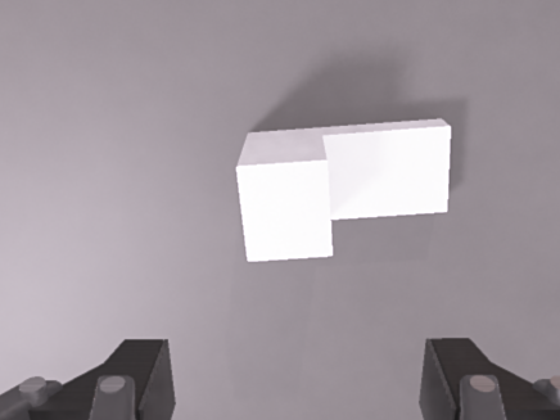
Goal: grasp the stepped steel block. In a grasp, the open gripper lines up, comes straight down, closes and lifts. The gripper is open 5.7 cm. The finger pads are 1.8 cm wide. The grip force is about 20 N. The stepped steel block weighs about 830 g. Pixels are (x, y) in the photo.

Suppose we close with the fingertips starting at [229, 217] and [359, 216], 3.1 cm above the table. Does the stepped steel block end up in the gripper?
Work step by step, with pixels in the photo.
Way in: clear.
The fingers overlap it by 2.2 cm from their tips.
Width at the pads: 3.4 cm
Once gripped, the pads press on it head-on.
Weight: about 830 g
Center of mass: [319, 183], 1.8 cm horizontally from the middle of where it's gripped
The pads can hold that.
Answer: Yes.
